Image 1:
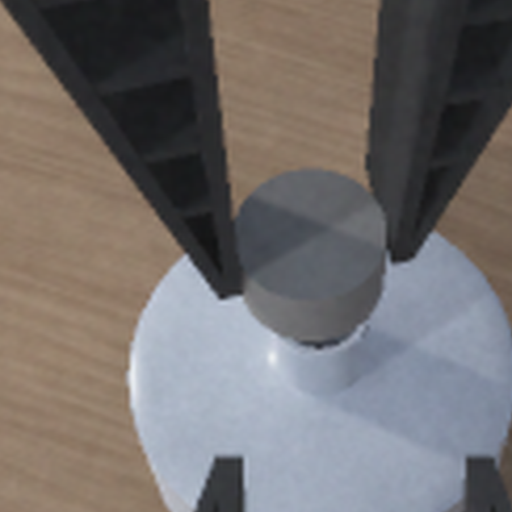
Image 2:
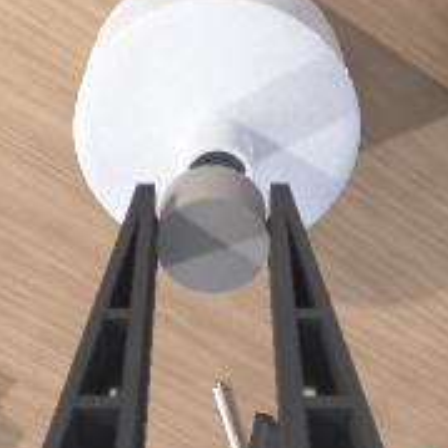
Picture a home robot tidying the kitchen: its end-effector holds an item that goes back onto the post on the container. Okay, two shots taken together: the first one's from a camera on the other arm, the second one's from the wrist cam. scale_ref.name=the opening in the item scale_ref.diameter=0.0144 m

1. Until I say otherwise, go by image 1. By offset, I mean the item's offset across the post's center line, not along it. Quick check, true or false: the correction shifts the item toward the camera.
False

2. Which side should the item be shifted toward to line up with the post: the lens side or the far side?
the far side

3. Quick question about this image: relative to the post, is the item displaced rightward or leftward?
It's displaced leftward.

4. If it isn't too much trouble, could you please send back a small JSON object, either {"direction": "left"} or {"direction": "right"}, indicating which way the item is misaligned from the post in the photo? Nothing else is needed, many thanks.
{"direction": "left"}
